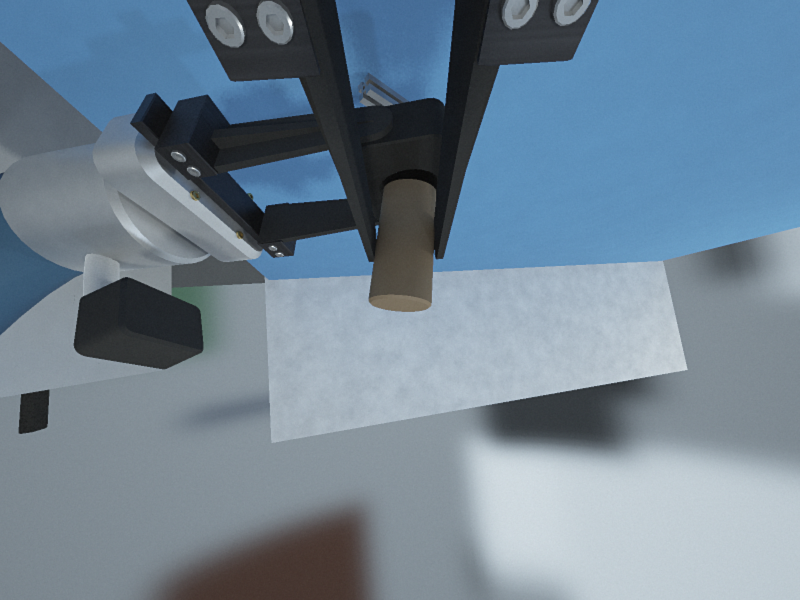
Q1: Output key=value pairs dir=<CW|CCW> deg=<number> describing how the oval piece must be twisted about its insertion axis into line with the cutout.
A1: dir=CCW deg=8
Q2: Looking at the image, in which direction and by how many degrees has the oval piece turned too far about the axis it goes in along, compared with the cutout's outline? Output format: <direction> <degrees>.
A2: clockwise 8
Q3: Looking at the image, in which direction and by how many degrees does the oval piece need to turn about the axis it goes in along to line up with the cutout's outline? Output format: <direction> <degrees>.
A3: counterclockwise 8
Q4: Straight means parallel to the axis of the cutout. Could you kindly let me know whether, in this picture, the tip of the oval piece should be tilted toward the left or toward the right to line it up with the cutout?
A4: The tip should be tilted toward the left.
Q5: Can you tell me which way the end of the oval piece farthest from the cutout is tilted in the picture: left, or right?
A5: Left
